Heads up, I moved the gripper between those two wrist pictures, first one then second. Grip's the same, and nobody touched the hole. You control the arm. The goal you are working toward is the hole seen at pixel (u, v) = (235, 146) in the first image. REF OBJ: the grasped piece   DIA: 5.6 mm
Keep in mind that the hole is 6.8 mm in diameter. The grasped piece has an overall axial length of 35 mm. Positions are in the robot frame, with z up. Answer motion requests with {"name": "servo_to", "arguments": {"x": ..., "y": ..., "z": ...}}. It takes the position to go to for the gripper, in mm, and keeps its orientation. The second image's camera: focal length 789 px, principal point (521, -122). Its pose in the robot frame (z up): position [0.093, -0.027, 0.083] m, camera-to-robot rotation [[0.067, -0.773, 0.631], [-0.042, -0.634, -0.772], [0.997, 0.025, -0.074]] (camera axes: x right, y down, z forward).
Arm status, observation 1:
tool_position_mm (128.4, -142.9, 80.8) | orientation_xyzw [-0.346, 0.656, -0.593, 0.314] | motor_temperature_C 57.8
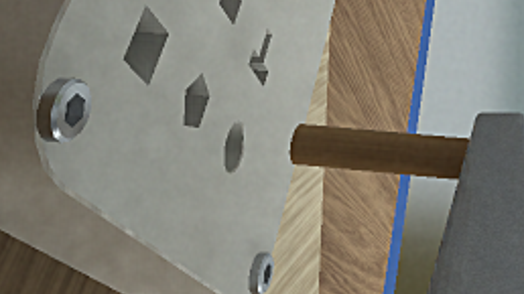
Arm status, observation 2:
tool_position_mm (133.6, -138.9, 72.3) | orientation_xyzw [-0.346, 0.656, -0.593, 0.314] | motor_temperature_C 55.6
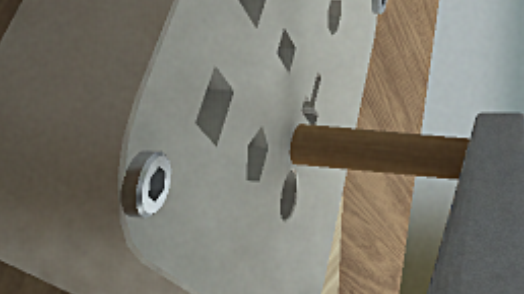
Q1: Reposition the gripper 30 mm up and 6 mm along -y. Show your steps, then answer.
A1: Now at (133.6, -138.9, 72.3)
Move by (0.0, -6.0, 30.0)
x: 133.6 + 0.0 = 133.6
y: -138.9 - 6.0 = -144.9
z: 72.3 + 30.0 = 102.3
Answer: {"name": "servo_to", "arguments": {"x": 133.6, "y": -144.9, "z": 102.3}}

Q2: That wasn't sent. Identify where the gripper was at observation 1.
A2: (128.4, -142.9, 80.8)

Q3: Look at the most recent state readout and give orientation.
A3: [-0.346, 0.656, -0.593, 0.314]
